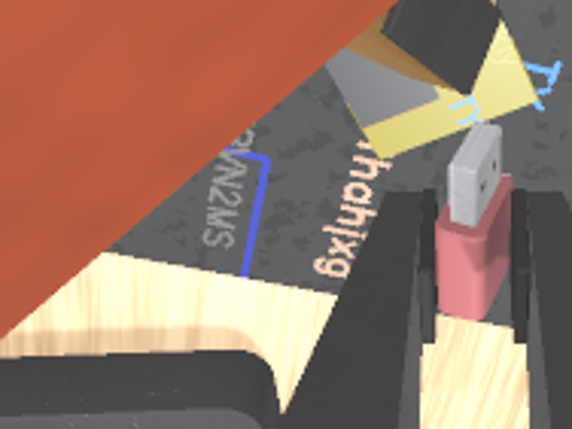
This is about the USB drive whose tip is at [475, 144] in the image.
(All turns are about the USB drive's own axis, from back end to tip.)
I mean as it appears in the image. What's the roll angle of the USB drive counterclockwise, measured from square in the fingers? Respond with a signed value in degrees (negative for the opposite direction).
-20
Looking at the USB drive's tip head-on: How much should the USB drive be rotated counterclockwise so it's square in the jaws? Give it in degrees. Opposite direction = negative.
20
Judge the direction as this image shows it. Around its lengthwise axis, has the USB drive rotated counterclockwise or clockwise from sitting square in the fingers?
clockwise
